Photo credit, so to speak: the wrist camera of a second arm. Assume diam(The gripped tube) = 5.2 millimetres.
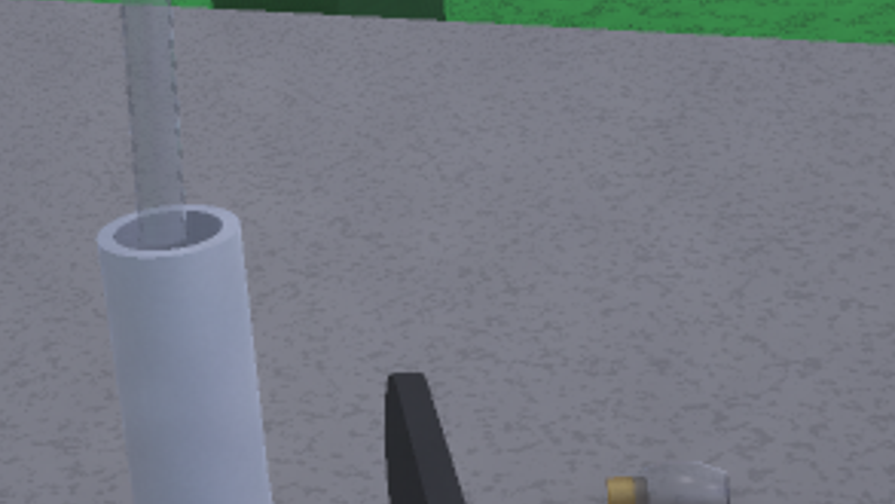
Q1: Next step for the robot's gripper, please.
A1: Tilt the gripped tube's rear end 3° to the left and 2° further from the camera, pivoting on its tip. Move the gripped tube 2.4 mm further from the camera. Then push it straight in.
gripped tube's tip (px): x=162, y=235
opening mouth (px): x=168, y=230
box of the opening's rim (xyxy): [113, 210, 222, 250]
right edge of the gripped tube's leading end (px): x=187, y=233
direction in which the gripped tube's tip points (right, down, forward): [0.07, 0.93, 0.35]
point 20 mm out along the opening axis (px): x=146, y=53
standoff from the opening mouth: 0.3 mm
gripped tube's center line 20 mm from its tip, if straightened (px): x=140, y=57
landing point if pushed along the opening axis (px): x=163, y=238
